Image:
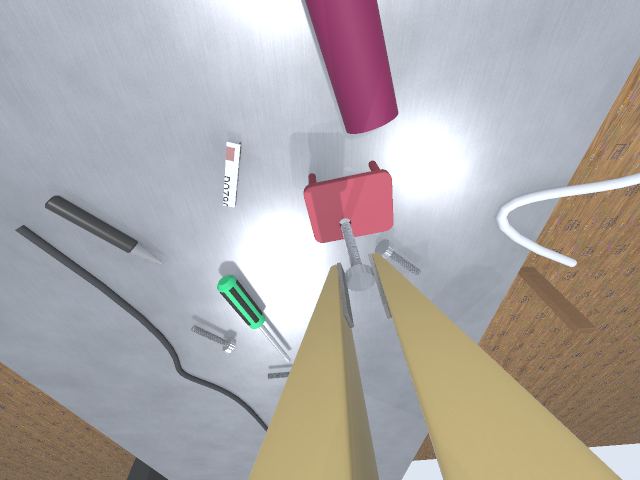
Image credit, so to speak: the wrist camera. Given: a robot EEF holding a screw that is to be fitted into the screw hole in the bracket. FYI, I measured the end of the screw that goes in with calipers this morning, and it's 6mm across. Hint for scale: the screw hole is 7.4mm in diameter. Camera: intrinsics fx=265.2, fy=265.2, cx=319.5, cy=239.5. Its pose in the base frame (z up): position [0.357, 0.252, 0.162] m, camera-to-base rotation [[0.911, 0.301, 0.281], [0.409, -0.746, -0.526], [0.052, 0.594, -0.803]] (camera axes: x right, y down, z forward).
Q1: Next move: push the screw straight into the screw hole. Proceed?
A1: No. Swing the screw's back end 6° towards the camera, pivoting on its tip. Then guide it straight in.

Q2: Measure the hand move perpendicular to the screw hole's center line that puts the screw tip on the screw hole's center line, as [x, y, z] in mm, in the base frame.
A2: [0.3, -0.3, 0.0]

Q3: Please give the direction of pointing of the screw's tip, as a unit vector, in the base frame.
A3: [-0.08, 0.06, -0.99]
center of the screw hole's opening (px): x=345, y=223
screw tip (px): x=345, y=225
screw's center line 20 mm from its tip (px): x=351, y=248
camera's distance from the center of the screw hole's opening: 16.3 cm
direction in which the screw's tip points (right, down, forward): [-0.10, -0.66, 0.74]
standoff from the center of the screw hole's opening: 3.1 mm
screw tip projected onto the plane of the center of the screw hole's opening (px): x=345, y=222
